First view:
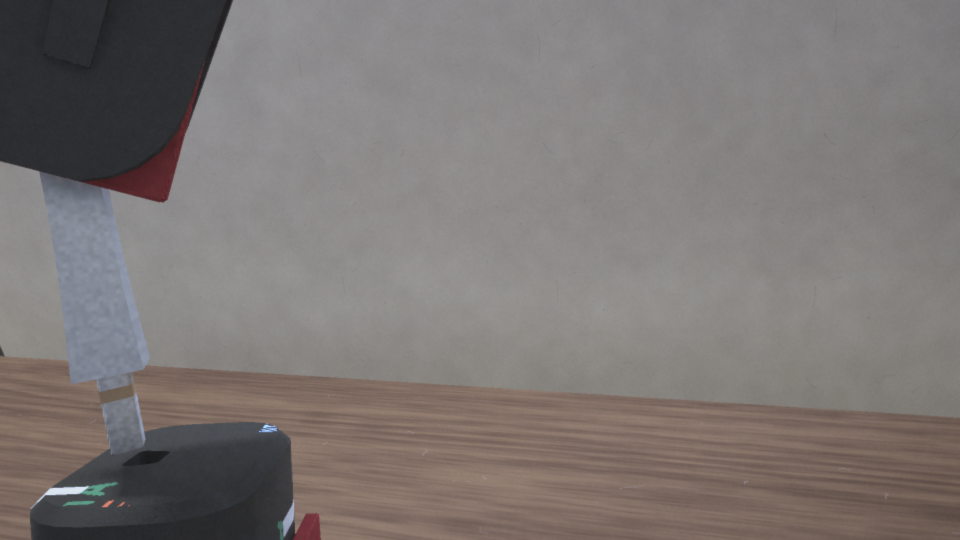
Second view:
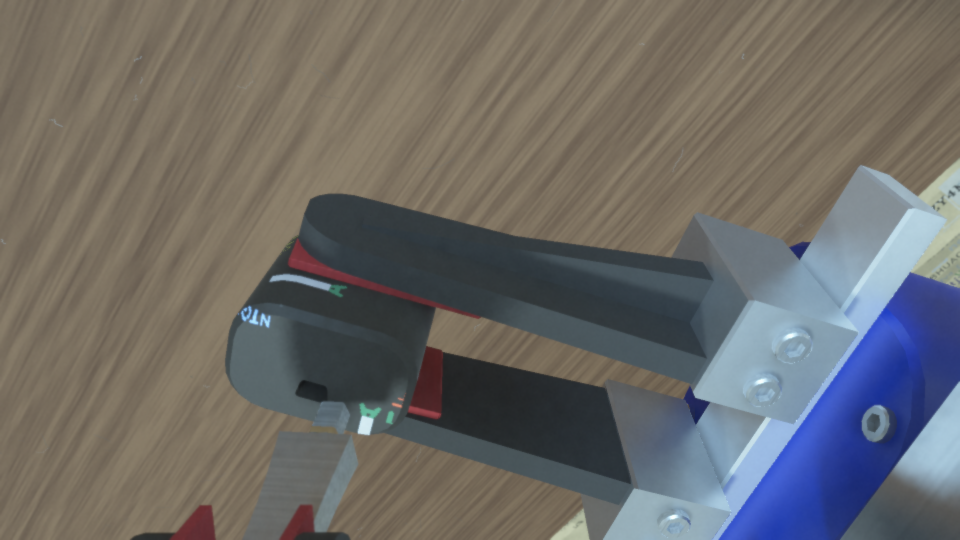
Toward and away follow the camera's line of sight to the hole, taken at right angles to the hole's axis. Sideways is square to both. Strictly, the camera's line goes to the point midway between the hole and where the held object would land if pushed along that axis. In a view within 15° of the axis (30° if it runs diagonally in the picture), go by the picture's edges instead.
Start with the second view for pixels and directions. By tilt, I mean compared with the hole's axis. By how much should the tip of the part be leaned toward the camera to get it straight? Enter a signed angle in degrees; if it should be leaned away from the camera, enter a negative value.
-8°

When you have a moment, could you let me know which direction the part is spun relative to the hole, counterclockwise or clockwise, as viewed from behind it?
Counterclockwise

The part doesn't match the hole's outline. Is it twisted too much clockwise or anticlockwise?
anticlockwise

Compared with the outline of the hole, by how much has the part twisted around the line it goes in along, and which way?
Anticlockwise, 19°.

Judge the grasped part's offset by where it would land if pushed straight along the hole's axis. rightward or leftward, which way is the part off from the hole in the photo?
rightward
